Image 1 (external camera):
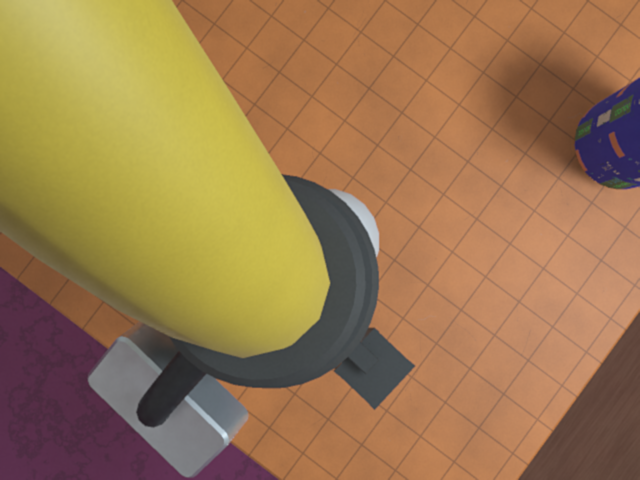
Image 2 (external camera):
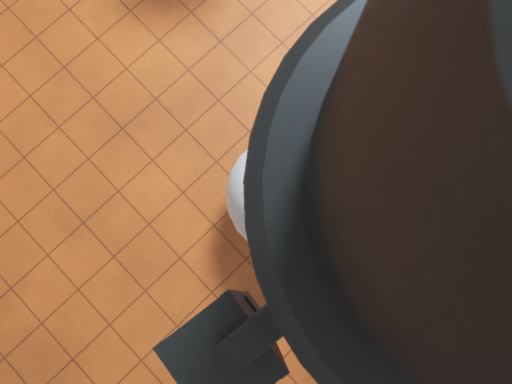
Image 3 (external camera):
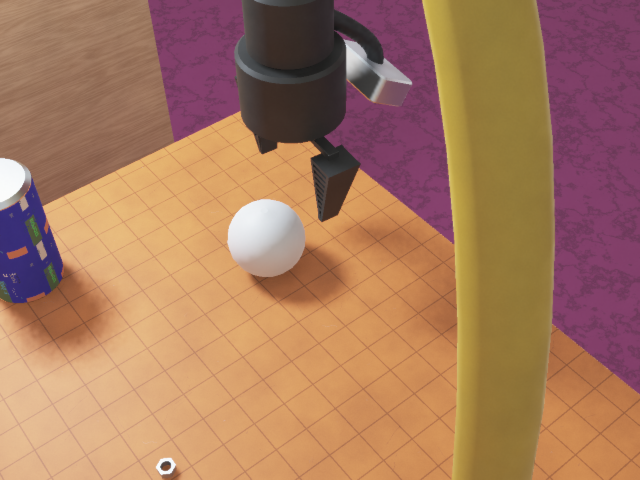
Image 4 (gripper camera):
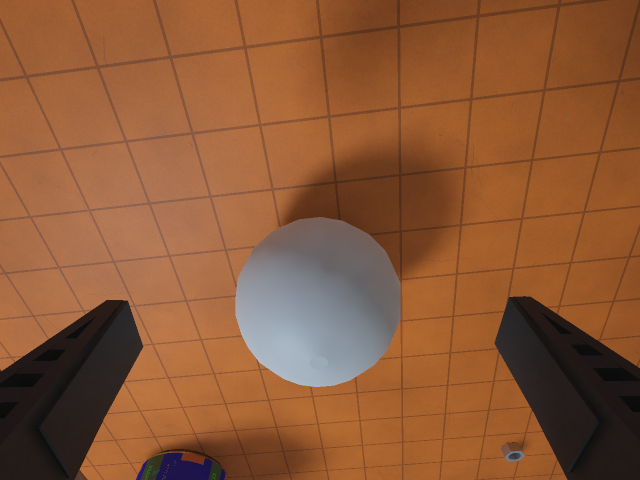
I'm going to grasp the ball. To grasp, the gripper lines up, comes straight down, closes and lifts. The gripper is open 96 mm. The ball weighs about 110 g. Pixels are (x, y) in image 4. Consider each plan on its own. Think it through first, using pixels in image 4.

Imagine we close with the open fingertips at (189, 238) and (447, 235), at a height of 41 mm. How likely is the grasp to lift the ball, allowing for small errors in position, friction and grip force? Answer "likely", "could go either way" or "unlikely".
Way in: clear.
The fingers overlap it by 17 mm from their tips.
They meet a corner or a slope.
That's too steep for friction to hold.
Answer: unlikely

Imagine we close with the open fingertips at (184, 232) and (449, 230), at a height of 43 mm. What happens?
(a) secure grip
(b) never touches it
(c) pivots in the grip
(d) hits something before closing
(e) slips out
Way in: clear.
The fingers overlap it by 11 mm from their tips.
They meet a corner or a slope.
That's too steep for friction to hold.
Answer: e

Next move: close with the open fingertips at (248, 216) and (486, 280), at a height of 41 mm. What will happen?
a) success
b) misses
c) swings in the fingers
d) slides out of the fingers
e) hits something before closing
Way in: clear.
The fingers overlap it by 17 mm from their tips.
They meet a corner or a slope.
That's too steep for friction to hold.
Answer: d

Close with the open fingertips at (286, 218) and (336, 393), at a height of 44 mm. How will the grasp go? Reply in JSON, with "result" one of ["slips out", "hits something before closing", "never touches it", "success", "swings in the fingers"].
Way in: clear.
The fingers overlap it by 26 mm from their tips.
Width at the pads: 67 mm
Once gripped, the pads press on it about 10° from head-on.
Weight: about 110 g
Center of mass: (318, 298), 3 mm horizontally from the middle of where it's gripped
The pads can hold that.
Answer: {"result": "success"}

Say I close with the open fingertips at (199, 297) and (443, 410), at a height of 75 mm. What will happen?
Way in: clear.
Between the pads: nothing. They close 5 mm short of it.
Answer: The fingers miss it, and close on air.
